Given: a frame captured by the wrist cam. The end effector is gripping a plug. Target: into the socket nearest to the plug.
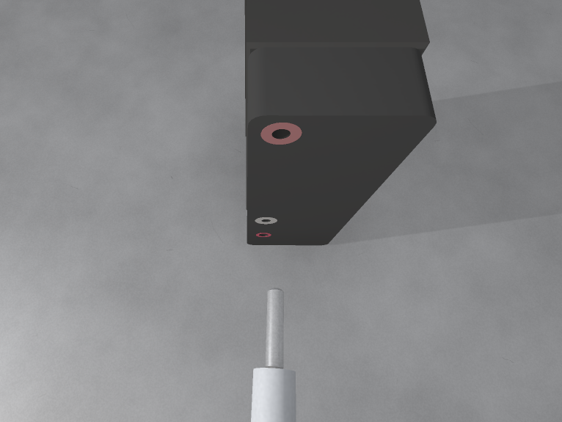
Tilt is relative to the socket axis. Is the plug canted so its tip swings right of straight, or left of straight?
Right
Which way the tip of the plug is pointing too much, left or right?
It points too much to the right.
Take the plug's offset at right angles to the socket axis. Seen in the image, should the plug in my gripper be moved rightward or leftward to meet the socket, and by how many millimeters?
Rightward, 2.4 mm
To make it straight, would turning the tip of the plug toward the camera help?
Yes
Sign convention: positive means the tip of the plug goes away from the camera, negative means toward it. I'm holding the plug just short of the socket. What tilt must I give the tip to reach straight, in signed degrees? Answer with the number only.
-10.7
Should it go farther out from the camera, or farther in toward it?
Farther in toward the camera, 16.5 mm.
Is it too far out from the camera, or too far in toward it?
Too far out from the camera, 16.5 mm.
